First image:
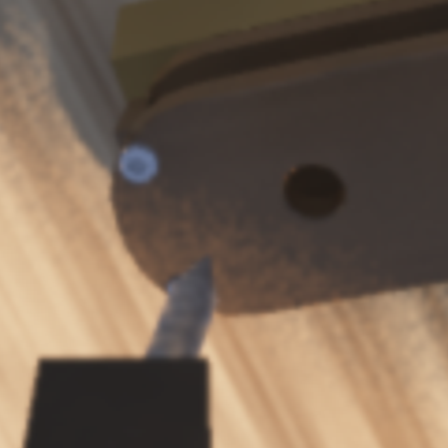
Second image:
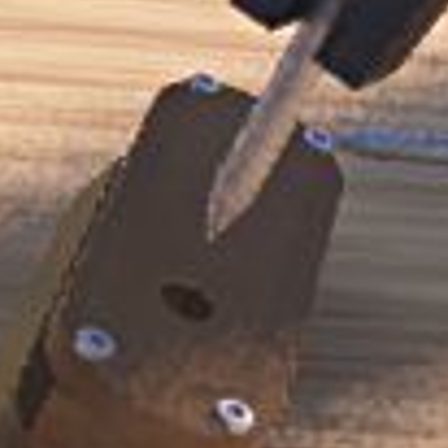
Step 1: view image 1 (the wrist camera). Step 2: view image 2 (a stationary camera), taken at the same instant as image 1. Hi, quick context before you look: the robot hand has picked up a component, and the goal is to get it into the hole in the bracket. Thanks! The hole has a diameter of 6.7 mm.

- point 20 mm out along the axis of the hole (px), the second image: (259, 171)
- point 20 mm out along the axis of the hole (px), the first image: (296, 289)

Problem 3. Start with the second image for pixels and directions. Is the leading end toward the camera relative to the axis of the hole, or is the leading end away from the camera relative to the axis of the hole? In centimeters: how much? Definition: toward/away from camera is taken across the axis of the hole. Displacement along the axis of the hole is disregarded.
toward, 0.96 cm
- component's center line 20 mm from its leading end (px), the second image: (281, 103)

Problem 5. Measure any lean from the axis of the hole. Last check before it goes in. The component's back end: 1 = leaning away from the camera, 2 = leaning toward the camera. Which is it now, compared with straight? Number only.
2

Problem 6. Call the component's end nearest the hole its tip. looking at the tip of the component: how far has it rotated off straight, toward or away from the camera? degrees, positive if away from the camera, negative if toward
+2.0°
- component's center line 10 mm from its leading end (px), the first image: (187, 311)
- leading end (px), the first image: (206, 258)
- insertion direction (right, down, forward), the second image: [-0.39, 0.80, 0.46]
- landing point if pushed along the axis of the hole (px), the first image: (226, 191)
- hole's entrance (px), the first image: (313, 193)
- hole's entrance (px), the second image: (188, 300)
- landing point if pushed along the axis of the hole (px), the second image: (155, 333)

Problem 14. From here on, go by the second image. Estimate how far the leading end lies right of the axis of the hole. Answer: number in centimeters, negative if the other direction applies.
-0.15
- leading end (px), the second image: (207, 239)

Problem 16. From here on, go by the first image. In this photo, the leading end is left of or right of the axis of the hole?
left

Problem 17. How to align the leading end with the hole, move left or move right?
right

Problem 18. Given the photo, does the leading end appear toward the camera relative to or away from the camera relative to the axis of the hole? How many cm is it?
away, 0.24 cm

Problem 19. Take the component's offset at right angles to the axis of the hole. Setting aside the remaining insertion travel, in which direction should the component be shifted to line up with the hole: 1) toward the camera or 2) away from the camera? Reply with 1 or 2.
1
